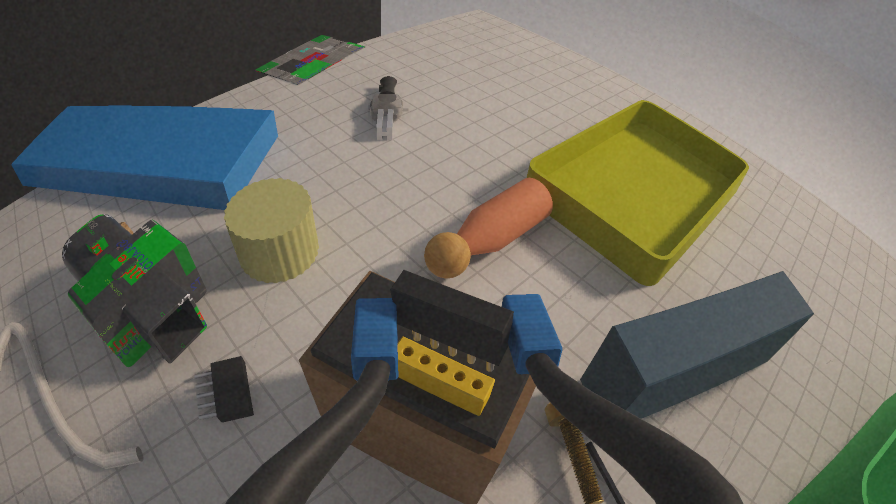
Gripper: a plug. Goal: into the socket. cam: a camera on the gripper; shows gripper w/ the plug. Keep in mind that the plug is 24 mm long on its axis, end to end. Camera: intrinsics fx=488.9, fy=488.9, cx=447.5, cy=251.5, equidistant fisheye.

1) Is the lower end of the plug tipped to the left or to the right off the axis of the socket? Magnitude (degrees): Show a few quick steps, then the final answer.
Lower end at (452, 352)
20 mm back along its center line: (451, 309)
If it were straight, that would be at (459, 307)
The difference has a component of 8.3 px to the left
At about 4.6 px/mm, that's 8.3 / 4.6 = 1.8 mm
Its tail end leans asin(1.8 / 20) = 5° that way, so its lower end points to the right
Final answer: Right, 5 degrees
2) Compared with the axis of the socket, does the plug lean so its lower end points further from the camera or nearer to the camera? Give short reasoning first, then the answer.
If it were straight, the plug would be seen about 30° from end-on
It's seen about 28° from end-on
Its tail end leans 30 - 28 = 2° nearer to the camera, so its lower end points further from the camera
Final answer: Further
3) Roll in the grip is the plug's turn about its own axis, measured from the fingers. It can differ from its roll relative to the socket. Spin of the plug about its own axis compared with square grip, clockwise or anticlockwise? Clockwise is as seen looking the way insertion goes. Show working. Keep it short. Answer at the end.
Across its lower end, its midline runs from (414, 336) to (493, 369)
Square in the fingers, that would run from (408, 356) to (496, 348)
So it's rolled about 31° clockwise
Final answer: Clockwise
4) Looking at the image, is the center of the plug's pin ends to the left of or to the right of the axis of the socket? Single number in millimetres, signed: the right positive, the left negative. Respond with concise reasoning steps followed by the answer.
Lower end at (452, 352), socket at (441, 367)
Gap along the axis ≈ 6.4 mm
Pushed straight in, it lands at (451, 365)
Its miss has a component of 8.8 px to the right
Scale that way ≈ 3.83 px/mm
Offset = 8.8 / 3.83 = 2.3 mm
Final answer: 2.3
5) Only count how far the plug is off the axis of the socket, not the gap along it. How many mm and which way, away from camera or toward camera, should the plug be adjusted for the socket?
1.2 mm toward the camera.
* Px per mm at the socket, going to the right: 3.8
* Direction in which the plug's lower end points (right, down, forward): [0.03, 0.65, 0.76]
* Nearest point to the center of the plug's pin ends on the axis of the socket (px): (443, 355)
